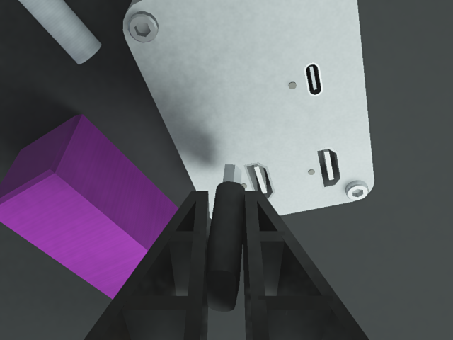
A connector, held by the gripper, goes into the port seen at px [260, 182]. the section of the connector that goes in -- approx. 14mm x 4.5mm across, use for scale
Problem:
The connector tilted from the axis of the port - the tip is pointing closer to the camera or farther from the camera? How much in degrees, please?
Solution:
Closer, 1°
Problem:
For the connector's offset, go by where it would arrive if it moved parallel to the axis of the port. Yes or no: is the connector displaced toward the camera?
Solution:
Yes
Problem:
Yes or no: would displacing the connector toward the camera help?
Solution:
No
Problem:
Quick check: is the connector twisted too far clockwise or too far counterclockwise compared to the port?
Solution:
clockwise
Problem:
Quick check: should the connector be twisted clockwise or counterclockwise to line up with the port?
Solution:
counterclockwise
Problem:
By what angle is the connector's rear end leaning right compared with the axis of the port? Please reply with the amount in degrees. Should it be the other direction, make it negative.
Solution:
-5
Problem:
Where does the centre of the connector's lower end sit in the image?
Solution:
(233,182)
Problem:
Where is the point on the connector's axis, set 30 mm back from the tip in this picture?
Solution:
(223,275)
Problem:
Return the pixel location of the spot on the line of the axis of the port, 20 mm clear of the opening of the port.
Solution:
(264,232)
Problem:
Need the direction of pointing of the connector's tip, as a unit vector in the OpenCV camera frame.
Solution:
[0.09, -0.67, 0.74]
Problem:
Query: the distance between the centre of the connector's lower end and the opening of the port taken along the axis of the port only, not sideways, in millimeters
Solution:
9.4 mm
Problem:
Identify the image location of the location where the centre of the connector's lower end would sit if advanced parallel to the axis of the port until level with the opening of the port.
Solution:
(233,161)
